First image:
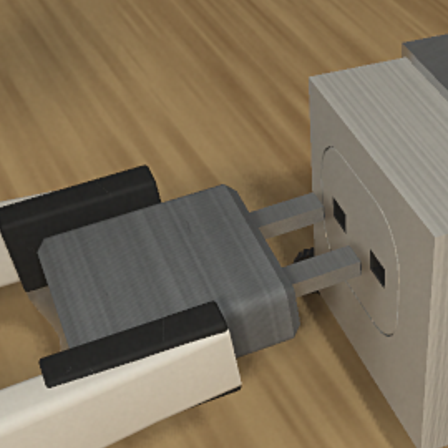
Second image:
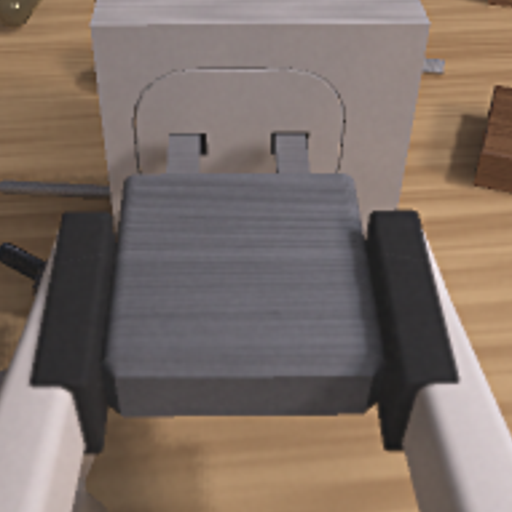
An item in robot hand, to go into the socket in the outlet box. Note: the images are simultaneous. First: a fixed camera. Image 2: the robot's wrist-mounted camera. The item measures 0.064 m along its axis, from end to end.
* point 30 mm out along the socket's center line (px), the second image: (242, 231)
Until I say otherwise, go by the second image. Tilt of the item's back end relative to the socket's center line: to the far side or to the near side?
far side
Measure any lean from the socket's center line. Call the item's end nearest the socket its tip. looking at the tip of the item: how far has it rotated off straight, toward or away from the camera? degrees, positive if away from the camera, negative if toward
-5°
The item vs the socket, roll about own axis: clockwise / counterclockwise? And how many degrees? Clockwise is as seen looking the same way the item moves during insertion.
0 degrees
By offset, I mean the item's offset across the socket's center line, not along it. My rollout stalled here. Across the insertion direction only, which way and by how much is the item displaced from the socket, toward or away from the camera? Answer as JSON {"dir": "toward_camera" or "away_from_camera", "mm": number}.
{"dir": "toward_camera", "mm": 3.9}
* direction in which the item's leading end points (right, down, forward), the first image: [0.91, -0.33, 0.26]
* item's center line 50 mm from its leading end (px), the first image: (126, 301)
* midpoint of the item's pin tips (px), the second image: (237, 141)
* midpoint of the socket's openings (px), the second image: (239, 144)
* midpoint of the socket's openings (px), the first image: (357, 241)
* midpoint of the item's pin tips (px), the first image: (338, 231)
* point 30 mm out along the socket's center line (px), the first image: (235, 273)
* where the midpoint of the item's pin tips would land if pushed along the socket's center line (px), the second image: (236, 129)
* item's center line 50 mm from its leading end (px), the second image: (241, 326)
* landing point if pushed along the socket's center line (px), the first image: (357, 227)
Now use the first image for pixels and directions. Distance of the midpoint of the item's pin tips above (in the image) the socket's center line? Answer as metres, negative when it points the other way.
0.0033
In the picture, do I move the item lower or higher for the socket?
Move it lower in the picture.
